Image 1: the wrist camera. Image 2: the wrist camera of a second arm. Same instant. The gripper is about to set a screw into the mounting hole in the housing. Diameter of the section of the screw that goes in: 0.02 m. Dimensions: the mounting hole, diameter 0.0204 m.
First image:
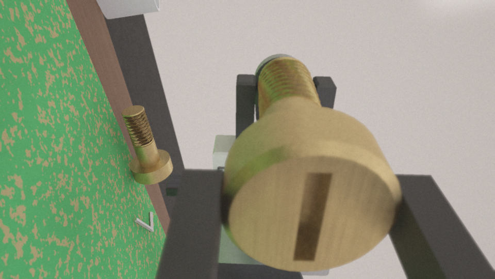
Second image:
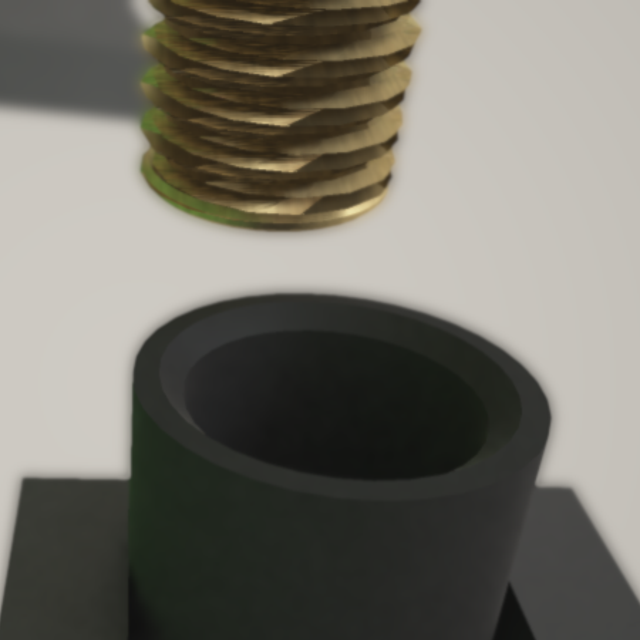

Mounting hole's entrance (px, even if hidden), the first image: x=288, y=113
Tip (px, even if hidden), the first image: x=284, y=80
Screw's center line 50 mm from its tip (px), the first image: x=299, y=162
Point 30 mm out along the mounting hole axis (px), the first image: x=297, y=148
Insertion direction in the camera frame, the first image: [0.01, -0.46, 0.89]
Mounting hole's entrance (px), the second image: x=335, y=376
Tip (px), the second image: x=263, y=179
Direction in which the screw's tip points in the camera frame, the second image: [-0.02, 0.80, 0.59]
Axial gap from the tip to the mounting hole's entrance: 8 mm
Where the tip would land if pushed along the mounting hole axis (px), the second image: x=254, y=275
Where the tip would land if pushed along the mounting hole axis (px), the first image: x=282, y=74

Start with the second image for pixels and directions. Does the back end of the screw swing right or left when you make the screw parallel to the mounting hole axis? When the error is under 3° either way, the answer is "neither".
neither

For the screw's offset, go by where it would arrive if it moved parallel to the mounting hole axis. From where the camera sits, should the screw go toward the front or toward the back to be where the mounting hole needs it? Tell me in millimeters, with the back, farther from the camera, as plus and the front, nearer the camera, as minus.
-16 mm

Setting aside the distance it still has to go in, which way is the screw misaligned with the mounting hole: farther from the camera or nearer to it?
Farther

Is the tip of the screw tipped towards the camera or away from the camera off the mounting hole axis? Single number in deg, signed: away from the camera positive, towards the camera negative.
6

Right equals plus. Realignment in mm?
7 mm

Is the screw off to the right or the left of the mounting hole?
It's off to the left.

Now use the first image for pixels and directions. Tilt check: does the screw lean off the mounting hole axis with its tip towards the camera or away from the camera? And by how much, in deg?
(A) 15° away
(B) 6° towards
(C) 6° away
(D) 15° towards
B
